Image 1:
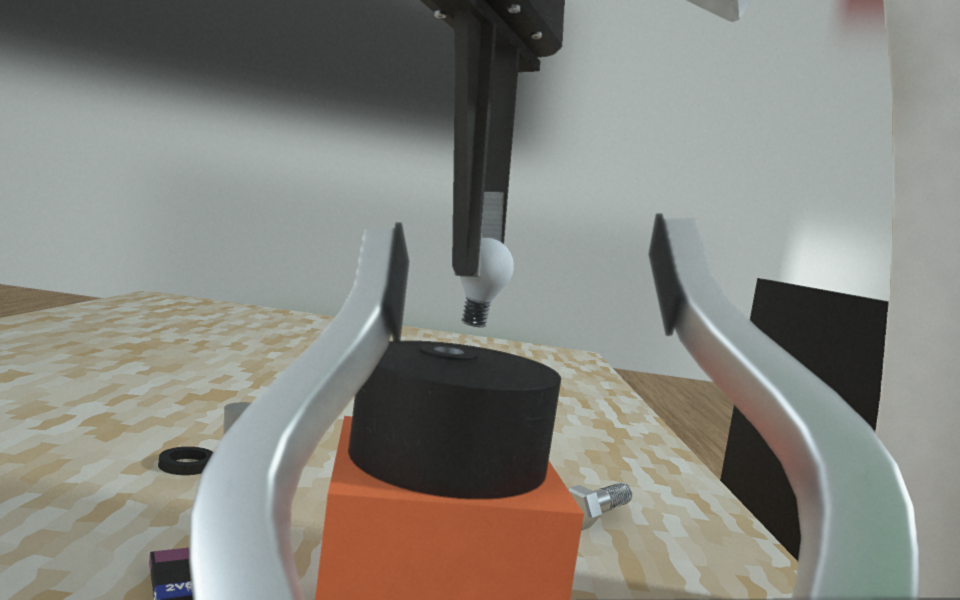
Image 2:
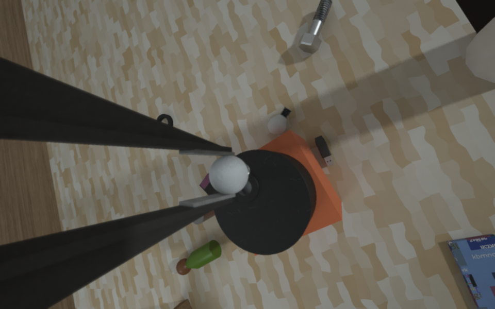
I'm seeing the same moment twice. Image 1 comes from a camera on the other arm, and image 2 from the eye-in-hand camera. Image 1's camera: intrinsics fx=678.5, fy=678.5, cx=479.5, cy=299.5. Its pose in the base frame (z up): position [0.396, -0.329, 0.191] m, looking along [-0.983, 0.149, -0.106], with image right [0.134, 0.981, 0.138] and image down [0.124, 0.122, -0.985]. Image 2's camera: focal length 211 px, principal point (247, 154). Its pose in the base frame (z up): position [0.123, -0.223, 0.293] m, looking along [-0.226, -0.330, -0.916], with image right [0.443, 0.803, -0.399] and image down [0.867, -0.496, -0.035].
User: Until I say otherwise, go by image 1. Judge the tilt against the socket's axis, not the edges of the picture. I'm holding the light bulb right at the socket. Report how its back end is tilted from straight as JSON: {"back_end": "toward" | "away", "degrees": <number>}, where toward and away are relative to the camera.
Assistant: {"back_end": "toward", "degrees": 4.8}

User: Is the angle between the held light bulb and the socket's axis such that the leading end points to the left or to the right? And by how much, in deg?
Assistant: Left, 3.6°

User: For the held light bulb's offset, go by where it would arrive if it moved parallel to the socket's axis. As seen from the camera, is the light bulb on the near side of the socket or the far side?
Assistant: far

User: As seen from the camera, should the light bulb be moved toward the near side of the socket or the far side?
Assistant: near
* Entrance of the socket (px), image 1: (449, 350)
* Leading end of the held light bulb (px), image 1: (473, 323)
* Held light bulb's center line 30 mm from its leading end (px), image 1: (486, 259)
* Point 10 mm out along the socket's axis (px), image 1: (452, 327)
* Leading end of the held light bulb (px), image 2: (242, 170)
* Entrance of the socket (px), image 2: (244, 187)
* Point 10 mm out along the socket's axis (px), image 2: (238, 188)
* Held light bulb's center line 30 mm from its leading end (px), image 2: (226, 175)
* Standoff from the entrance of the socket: 11 mm
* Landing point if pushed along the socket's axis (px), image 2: (248, 170)
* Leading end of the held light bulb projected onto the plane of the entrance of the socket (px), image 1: (469, 348)
